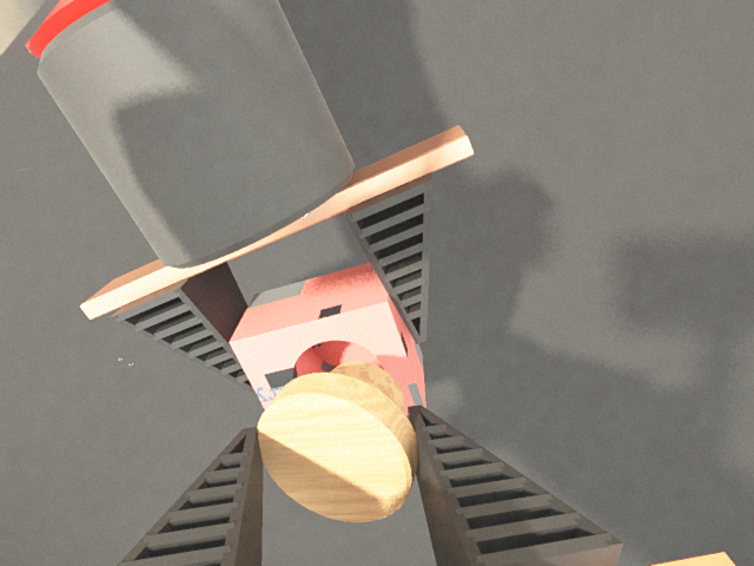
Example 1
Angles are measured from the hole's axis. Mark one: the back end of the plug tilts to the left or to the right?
left

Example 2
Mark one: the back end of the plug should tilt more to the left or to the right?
right

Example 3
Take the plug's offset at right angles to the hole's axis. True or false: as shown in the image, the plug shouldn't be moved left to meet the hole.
False

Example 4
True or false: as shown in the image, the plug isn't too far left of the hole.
True

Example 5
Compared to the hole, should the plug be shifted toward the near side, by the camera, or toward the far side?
Toward the far side, 7.4 mm.

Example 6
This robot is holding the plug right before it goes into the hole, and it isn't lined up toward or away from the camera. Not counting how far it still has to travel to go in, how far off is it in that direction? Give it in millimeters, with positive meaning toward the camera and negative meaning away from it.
+7.4 mm
